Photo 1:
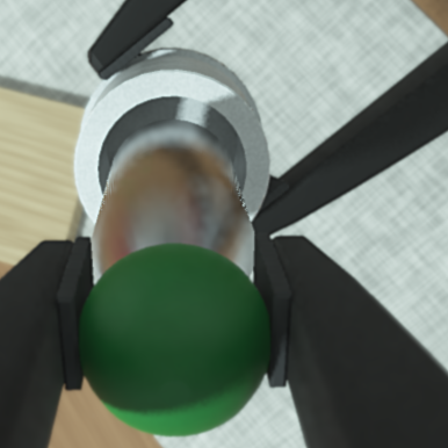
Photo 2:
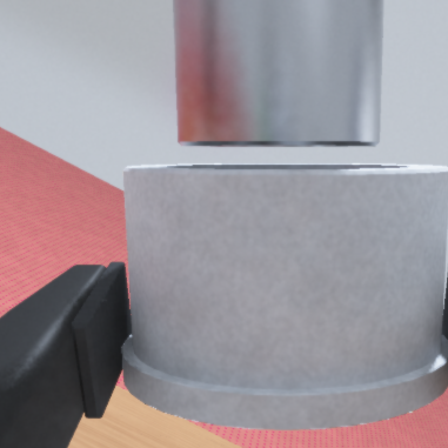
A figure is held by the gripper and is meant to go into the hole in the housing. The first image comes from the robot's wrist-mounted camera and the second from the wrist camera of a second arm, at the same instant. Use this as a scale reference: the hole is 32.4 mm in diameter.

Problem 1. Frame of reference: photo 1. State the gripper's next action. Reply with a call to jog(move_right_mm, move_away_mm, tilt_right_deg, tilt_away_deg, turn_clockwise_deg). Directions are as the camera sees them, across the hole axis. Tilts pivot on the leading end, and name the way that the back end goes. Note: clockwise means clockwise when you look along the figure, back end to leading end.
jog(0.0, -1.3, 0, 0, 0)
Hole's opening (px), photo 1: (172, 171)
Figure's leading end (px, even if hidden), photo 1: (172, 181)
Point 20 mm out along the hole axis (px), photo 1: (172, 200)
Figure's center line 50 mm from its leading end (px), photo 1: (173, 279)
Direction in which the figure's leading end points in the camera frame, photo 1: [0.01, -0.42, 0.91]
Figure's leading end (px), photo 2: (279, 146)
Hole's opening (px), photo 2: (286, 166)
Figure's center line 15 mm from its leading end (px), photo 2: (278, 25)
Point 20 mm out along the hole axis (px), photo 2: (286, 4)
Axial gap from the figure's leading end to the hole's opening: 3 mm
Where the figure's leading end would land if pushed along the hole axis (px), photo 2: (279, 166)
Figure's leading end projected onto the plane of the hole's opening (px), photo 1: (172, 177)
